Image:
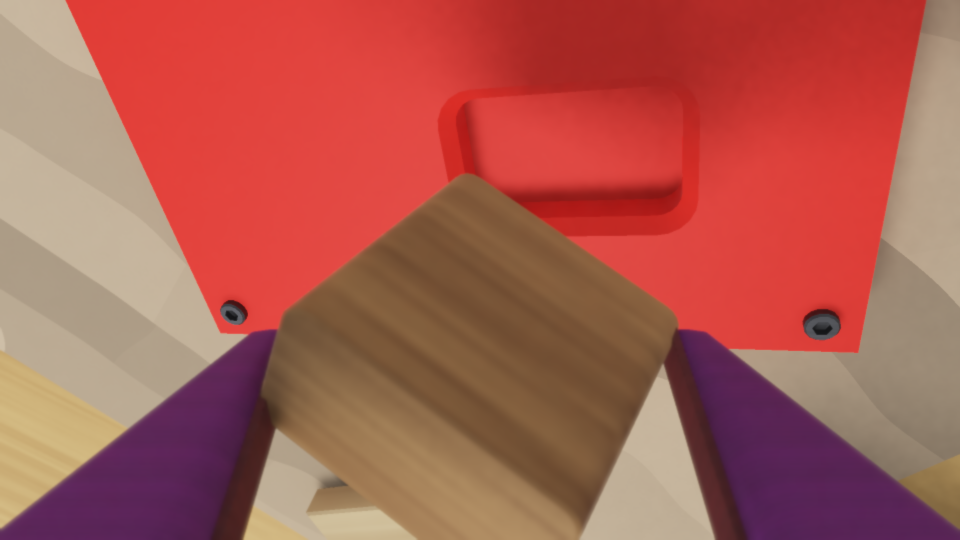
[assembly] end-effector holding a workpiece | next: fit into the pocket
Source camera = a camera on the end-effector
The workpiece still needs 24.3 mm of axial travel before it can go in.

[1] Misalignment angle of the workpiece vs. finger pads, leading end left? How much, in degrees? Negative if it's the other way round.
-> -28
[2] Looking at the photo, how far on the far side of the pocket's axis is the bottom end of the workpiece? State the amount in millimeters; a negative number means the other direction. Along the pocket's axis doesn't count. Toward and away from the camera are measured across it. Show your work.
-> Leading end at (539, 291), pocket at (566, 164)
Gap along the axis ≈ 24.3 mm
Pushed straight in, it lands at (567, 186)
Its miss has a component of 20.9 px to the far side
Scale that way ≈ 6.6 px/mm
Offset = 20.9 / 6.6 = 3.2 mm
Answer: 3.2
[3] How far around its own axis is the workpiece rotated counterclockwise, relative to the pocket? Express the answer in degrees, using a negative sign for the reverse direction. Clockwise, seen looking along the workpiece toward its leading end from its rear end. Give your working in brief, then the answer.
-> Across its leading end, its midline runs from (436, 219) to (646, 367)
Matched to the pocket, that would run from (431, 274) to (667, 312)
So it's rolled about 32° clockwise
Answer: -32
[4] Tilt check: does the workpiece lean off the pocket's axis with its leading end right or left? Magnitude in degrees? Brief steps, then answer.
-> Leading end at (539, 291)
20 mm back along its center line: (447, 405)
If it were straight, that would be at (502, 427)
The difference has a component of 59.6 px left
At about 11.44 px/mm, that's 59.6 / 11.44 = 5.2 mm
Its rear end leans asin(5.2 / 20) = 15° that way, so its leading end points right
Answer: right, 15°
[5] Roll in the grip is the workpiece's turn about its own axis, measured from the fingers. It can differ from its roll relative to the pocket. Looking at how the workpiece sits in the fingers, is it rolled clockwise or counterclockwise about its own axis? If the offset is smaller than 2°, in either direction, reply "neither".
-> clockwise
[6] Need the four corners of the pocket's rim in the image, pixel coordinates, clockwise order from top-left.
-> (447, 105), (683, 90), (682, 222), (470, 226)
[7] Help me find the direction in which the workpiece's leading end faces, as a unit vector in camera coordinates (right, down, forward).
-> [0.47, -0.49, 0.74]
